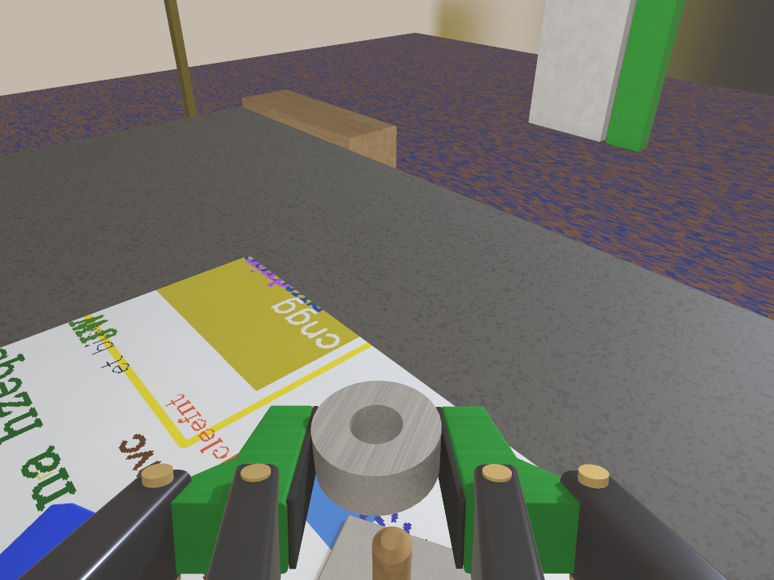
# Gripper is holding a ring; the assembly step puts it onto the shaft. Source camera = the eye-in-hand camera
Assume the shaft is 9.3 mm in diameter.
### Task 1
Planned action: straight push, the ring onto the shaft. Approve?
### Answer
No. Move the ring 0.32 cm right. Then push it straight on.
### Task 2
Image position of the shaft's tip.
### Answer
[392, 539]
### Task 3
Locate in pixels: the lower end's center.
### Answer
[377, 463]
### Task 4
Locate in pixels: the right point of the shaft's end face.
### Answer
[403, 539]
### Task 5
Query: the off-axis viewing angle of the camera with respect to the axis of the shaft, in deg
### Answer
33°
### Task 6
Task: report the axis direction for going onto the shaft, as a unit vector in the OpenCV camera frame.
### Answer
[0.00, 0.84, 0.55]
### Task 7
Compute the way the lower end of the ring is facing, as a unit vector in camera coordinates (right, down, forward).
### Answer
[0.02, 0.85, 0.53]
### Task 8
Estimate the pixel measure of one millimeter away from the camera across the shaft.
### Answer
4.0
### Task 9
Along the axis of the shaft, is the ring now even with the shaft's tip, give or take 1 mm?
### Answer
no
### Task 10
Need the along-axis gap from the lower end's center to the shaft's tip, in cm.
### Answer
2.62 cm
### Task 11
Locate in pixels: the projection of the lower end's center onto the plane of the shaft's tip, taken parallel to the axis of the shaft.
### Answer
[378, 539]
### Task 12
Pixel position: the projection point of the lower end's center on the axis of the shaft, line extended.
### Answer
[393, 463]
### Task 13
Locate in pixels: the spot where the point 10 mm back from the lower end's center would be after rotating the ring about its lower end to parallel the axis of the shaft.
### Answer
[377, 428]
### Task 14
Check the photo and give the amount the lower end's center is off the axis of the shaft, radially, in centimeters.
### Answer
0.32 cm
